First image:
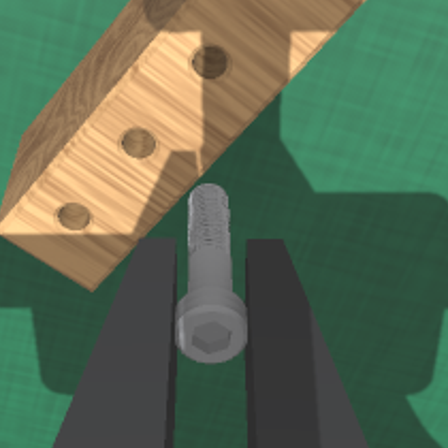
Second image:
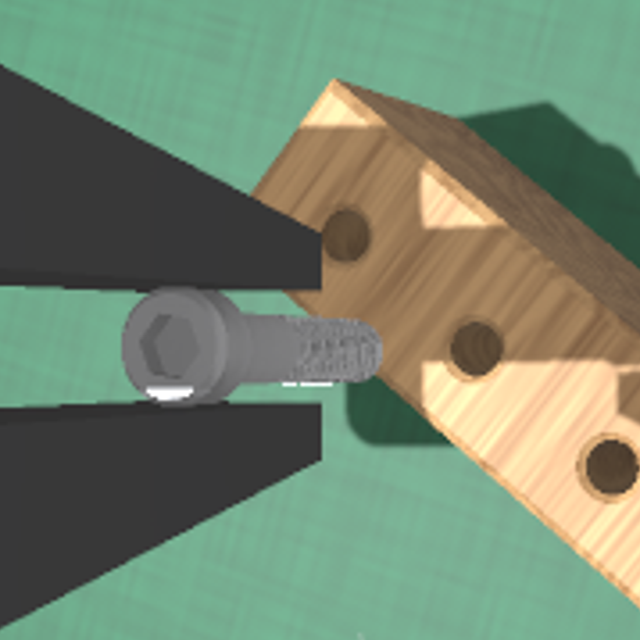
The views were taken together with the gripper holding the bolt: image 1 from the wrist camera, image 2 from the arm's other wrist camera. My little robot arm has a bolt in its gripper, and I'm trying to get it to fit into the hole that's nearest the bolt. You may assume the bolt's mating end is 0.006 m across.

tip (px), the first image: (208, 199)
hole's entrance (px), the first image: (210, 65)
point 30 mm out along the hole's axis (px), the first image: (209, 149)
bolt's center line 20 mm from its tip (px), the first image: (210, 277)
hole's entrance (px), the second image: (473, 349)
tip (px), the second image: (355, 351)
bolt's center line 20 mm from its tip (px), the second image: (251, 348)
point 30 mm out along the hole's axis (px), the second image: (364, 349)
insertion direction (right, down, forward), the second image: [0.29, 0.00, 0.96]
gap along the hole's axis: 39.4 mm
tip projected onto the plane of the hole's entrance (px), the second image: (500, 350)
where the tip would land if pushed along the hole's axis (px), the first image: (209, 82)
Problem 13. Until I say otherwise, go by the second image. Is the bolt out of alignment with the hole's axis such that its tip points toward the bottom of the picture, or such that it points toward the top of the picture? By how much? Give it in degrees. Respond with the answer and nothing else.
1 degree down
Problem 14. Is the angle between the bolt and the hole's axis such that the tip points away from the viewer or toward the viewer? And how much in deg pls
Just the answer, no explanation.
1 degree toward
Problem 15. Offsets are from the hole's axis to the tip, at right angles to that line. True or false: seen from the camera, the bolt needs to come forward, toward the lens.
False
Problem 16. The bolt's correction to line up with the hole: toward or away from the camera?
Away
